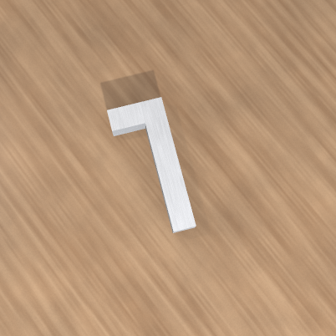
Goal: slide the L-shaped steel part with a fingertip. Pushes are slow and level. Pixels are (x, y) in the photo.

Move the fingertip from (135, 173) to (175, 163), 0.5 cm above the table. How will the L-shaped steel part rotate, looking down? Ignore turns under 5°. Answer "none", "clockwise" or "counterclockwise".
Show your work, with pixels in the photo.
In the photo, it goes mostly right.
The center of mass is at (158, 155).
The push's line passes below the center of mass.
Pushing right, below the center of mass, turns it counterclockwise.
Answer: counterclockwise
